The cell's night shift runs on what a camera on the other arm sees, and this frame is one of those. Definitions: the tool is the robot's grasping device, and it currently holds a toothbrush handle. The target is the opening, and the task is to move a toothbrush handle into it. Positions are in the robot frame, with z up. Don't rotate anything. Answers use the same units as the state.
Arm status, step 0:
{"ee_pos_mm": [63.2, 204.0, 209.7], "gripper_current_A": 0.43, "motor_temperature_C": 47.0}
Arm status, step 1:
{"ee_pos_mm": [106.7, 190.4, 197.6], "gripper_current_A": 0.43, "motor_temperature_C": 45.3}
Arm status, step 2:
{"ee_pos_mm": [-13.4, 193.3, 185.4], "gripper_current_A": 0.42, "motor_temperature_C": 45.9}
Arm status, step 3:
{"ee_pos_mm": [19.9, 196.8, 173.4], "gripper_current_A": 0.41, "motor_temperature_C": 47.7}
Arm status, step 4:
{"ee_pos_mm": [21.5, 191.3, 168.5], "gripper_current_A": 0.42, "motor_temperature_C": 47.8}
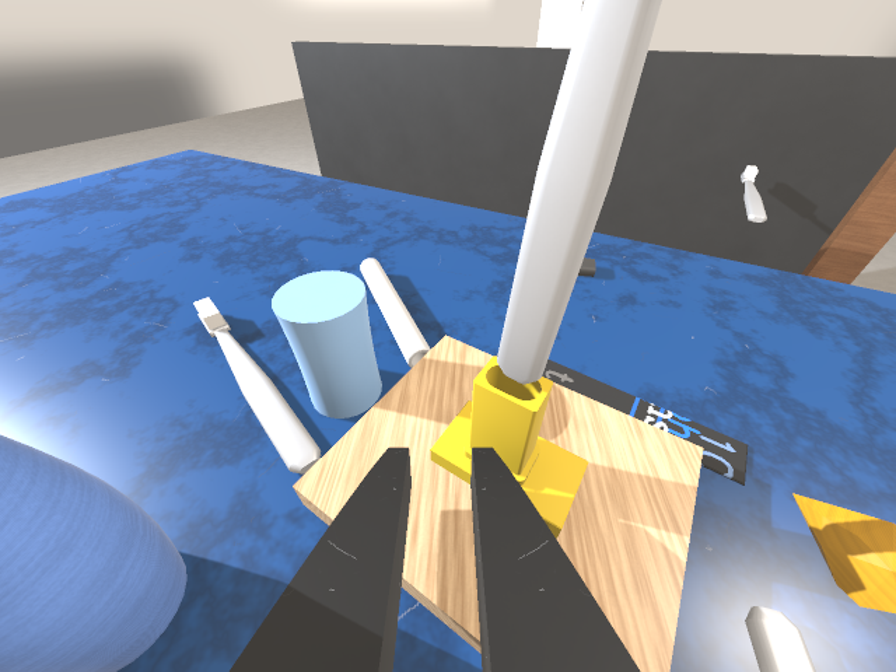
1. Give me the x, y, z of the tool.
[21.5, 191.3, 168.5]
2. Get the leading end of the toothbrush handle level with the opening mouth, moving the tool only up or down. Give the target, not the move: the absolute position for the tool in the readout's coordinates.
[21.5, 191.3, 168.1]
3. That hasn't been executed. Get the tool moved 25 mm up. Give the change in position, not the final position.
[0.0, 0.0, 25.0]
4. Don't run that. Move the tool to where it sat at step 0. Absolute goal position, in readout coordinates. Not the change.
[63.2, 204.0, 209.7]
